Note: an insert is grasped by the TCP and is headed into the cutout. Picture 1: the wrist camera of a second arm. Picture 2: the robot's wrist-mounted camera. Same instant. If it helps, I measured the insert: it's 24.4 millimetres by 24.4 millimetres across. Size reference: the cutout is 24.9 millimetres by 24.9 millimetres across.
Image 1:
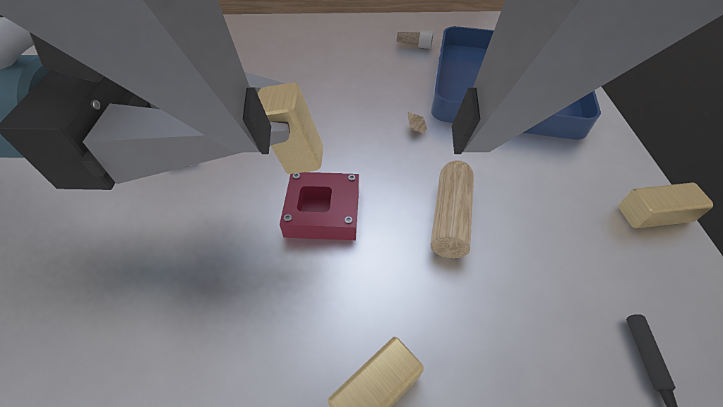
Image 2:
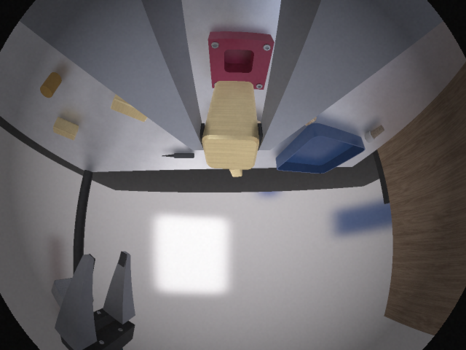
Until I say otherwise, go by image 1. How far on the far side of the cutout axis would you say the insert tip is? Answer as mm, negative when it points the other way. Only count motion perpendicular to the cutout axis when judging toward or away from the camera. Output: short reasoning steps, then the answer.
Image 1: tip at (305, 159), cutout at (314, 198)
Image 2: tip at (234, 96), cutout at (238, 61)
Let g be the gap along the axis, d the offset away from image 1's camera, and s the offset to the right in image 1
s ≈ -2.1 mm
In image 1 it looks 26.6 mm out along the axis: 0.63 g + 0.78 d = 26.6
In image 2 it looks -4.5 mm across the axis (right is positive): 0.99 d + 0.15 s = -4.5
Solving: g = 47.5 mm, d = -4.2 mm
Final answer: -4.2
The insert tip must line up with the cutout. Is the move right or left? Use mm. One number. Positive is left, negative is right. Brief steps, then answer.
Tip at (305, 159), cutout at (314, 198)
Gap along the axis ≈ 47.5 mm
Pushed straight in, it lands at (312, 203)
Its miss has a component of 2.8 px left
Scale that way ≈ 1.32 px/mm
Offset = 2.8 / 1.32 = 2.1 mm
Final answer: -2.1
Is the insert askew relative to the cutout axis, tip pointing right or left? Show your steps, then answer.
Tip at (305, 159)
50 mm back along its center line: (275, 98)
If it were straight, that would be at (294, 94)
The difference has a component of 18.9 px left
At about 1.85 px/mm, that's 18.9 / 1.85 = 10.2 mm
Its back end leans asin(10.2 / 50) = 12° that way, so its tip points right
Final answer: Right
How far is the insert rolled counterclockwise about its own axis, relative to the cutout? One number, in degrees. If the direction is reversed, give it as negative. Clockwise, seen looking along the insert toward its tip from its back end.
1
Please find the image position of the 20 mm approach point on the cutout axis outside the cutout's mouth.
(311, 181)
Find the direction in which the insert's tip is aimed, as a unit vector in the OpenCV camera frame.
[0.20, 0.57, 0.80]
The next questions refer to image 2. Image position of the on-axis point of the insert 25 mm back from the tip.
(232, 119)
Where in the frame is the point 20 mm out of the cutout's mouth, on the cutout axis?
(239, 74)
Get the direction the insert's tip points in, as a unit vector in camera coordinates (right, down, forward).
[0.04, -0.85, 0.52]
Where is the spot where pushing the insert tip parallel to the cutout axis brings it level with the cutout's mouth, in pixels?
(233, 60)
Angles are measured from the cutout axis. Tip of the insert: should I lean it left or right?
Left.
